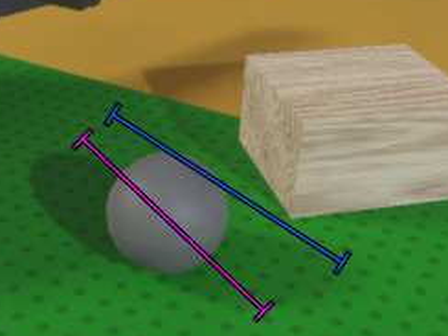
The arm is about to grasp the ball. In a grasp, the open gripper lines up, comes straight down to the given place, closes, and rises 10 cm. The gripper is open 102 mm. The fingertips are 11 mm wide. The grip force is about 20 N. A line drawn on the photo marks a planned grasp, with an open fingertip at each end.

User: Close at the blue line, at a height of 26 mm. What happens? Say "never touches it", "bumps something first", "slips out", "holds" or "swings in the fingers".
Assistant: slips out
